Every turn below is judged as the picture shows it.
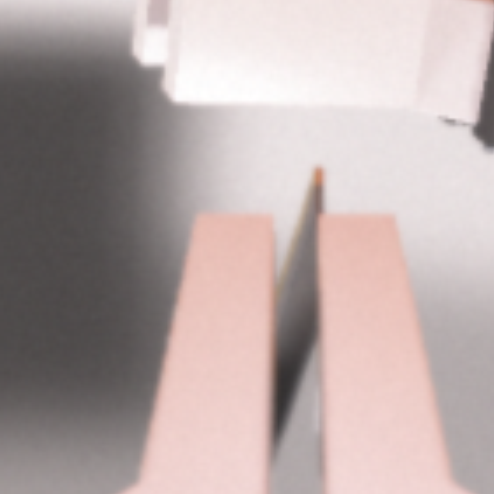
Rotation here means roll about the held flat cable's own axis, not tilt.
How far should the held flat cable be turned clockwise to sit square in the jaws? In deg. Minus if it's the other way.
-15

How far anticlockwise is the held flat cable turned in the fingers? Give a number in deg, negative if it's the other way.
-15
